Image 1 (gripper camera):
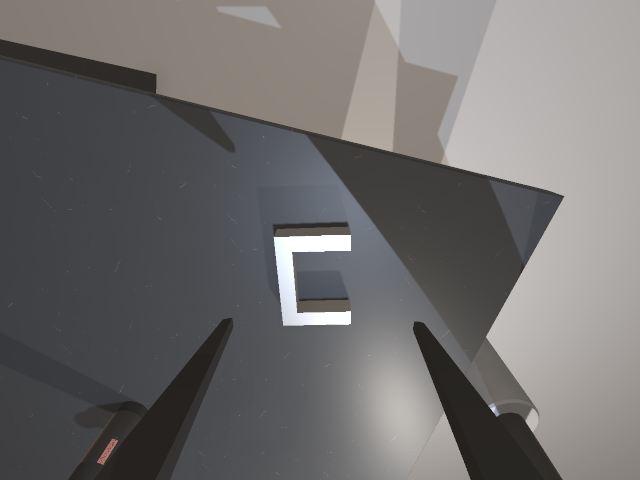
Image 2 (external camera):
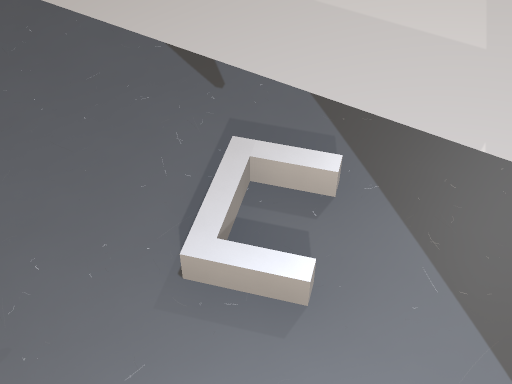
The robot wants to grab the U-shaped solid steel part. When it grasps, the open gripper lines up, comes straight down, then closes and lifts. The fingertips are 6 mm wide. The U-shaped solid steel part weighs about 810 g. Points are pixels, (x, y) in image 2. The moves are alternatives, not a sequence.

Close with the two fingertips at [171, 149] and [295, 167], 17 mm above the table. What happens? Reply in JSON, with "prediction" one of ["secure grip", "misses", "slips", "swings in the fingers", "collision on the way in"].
{"prediction": "collision on the way in"}

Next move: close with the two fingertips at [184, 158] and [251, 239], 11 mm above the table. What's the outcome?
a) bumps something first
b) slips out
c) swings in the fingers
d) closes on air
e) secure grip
c

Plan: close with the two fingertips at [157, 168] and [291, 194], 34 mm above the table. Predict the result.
The fingers miss it, and close on air.

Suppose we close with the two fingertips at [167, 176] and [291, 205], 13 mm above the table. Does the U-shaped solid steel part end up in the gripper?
Yes.

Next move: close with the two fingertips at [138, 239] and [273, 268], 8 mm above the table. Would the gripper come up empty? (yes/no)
yes

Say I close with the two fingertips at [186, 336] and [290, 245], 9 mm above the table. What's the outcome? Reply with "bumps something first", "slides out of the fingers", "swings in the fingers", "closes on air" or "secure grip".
swings in the fingers
